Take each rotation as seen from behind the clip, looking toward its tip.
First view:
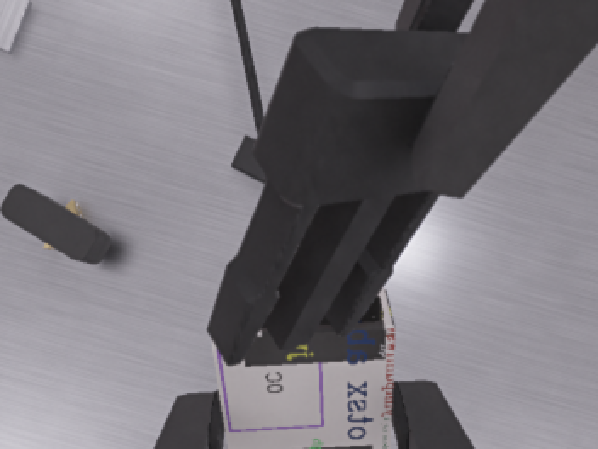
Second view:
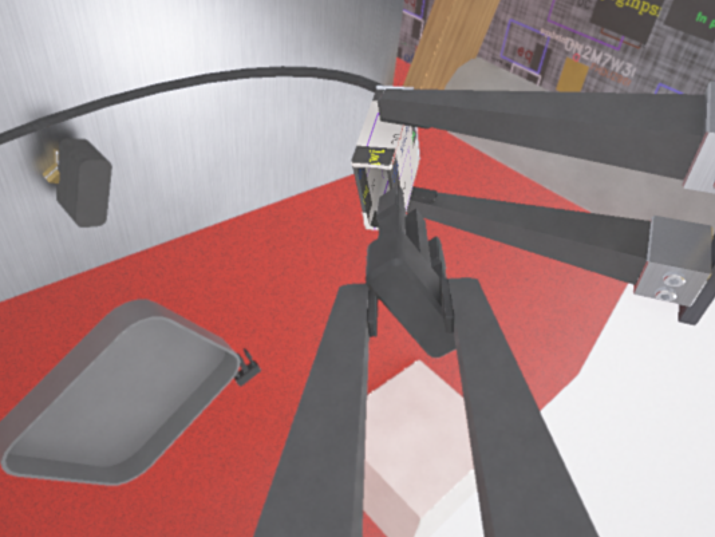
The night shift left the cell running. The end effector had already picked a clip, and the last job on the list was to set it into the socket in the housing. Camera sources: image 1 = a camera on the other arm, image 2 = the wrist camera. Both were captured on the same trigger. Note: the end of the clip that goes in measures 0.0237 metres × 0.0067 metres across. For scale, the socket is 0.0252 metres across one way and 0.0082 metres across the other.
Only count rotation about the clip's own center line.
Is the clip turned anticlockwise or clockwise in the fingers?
Anticlockwise

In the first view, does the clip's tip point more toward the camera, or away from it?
Away
